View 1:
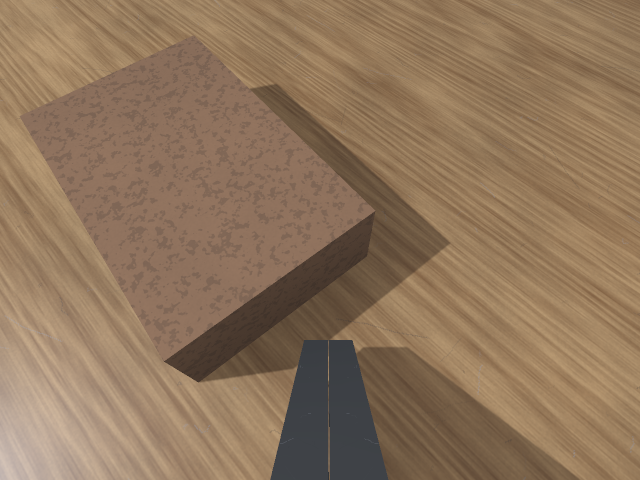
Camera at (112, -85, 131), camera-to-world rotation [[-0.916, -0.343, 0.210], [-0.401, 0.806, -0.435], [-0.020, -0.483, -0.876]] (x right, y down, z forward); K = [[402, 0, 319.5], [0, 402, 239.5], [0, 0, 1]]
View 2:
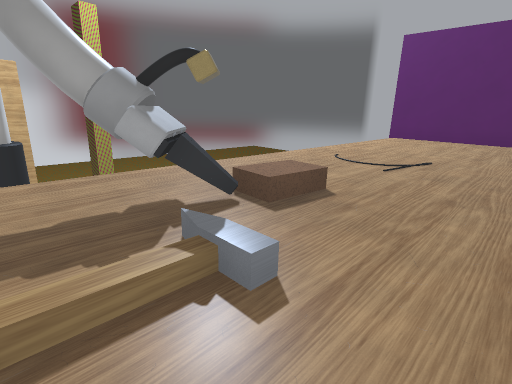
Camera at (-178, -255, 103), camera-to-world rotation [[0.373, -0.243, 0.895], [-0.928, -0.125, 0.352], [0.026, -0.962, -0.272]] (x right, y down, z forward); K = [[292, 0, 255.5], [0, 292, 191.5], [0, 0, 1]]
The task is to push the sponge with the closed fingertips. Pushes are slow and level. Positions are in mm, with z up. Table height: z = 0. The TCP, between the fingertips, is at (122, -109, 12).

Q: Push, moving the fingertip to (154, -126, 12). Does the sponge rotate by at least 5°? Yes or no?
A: No

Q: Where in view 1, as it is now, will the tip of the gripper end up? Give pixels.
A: (259, 271)

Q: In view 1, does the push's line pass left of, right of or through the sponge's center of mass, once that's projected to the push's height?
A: Through it

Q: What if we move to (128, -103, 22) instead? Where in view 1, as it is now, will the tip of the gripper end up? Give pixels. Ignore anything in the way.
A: (298, 364)

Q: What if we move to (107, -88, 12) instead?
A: (352, 459)

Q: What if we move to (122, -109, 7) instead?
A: (328, 361)
